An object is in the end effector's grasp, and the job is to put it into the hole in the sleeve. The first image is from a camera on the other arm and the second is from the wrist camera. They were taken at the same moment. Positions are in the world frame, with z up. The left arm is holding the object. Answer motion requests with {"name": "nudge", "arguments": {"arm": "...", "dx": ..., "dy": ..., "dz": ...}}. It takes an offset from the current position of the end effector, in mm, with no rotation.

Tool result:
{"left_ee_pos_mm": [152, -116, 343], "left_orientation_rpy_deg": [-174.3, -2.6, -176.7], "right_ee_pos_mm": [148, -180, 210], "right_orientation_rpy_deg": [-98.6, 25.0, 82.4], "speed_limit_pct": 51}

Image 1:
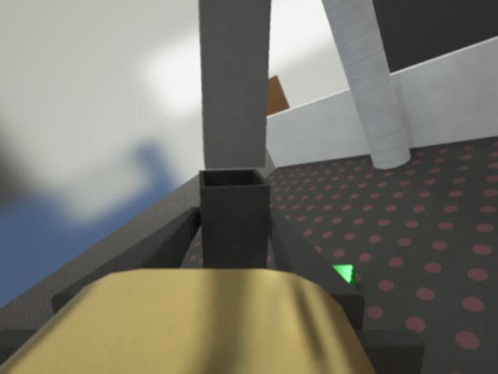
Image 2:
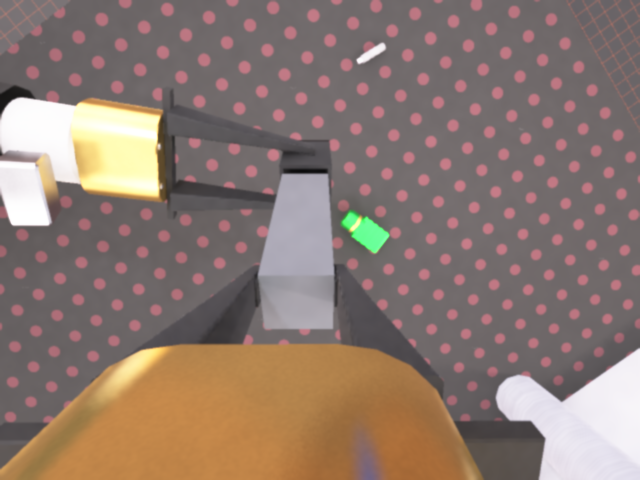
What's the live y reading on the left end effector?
-116
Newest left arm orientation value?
[-174.3, -2.6, -176.7]
